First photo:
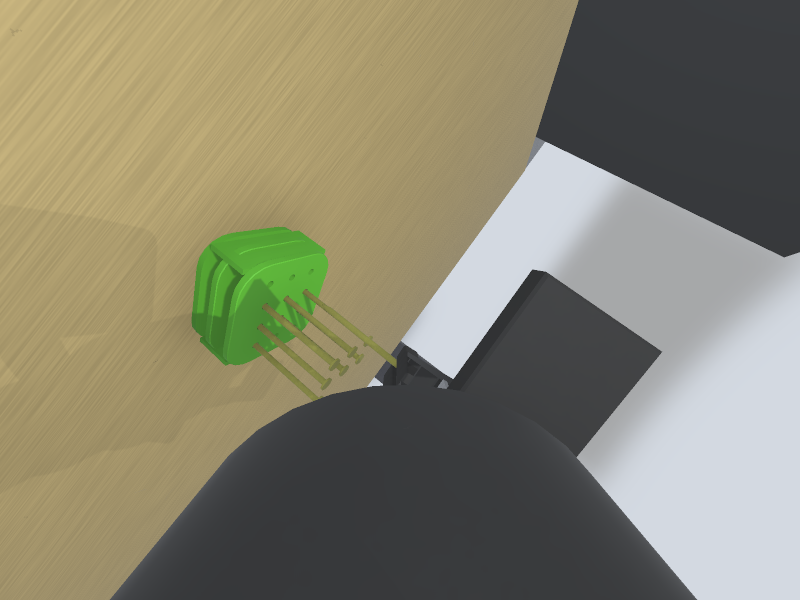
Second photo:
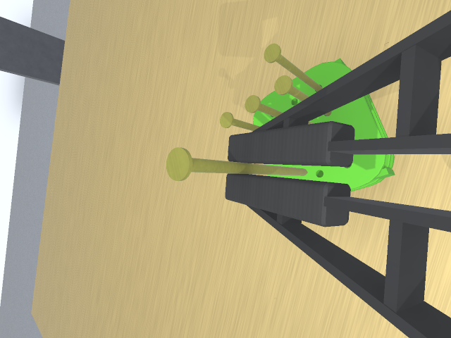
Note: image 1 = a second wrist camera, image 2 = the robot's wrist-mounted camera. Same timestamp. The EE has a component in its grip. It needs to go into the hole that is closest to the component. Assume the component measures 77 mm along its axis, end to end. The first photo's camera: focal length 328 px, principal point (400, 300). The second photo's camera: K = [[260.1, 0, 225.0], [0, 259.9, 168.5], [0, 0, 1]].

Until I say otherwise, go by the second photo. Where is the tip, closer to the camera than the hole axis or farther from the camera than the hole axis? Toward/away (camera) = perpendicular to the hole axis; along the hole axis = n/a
Closer

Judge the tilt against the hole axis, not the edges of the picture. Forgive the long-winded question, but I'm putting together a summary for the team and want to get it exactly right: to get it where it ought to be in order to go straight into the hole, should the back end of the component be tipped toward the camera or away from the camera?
Away

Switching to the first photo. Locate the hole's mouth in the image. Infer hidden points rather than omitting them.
(292, 277)

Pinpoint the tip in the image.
(322, 304)

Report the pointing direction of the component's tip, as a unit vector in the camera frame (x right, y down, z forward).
[-0.77, -0.56, 0.30]

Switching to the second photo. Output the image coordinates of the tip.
(307, 172)

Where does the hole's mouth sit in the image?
(319, 173)

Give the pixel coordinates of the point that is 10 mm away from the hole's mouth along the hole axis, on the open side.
(312, 173)

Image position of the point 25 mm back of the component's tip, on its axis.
(283, 170)

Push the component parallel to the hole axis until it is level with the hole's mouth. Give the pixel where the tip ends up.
(326, 173)

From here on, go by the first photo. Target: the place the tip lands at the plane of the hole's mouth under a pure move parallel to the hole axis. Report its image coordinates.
(287, 277)
